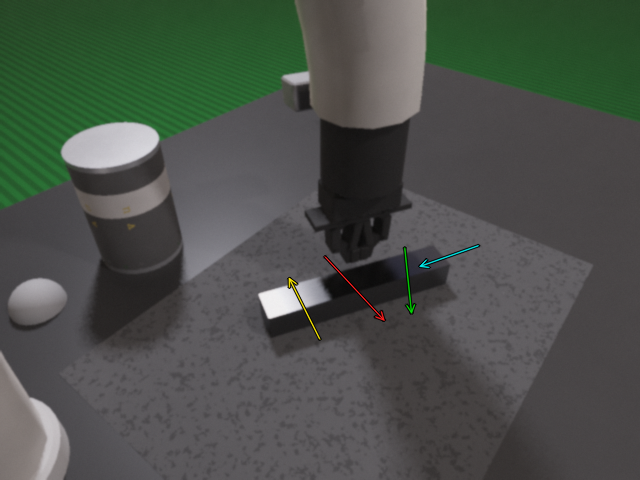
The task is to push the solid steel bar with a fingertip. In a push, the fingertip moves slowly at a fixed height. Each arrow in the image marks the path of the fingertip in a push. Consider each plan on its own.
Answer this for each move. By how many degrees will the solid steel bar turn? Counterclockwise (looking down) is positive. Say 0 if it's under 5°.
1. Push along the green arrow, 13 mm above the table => -42
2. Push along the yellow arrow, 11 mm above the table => -34
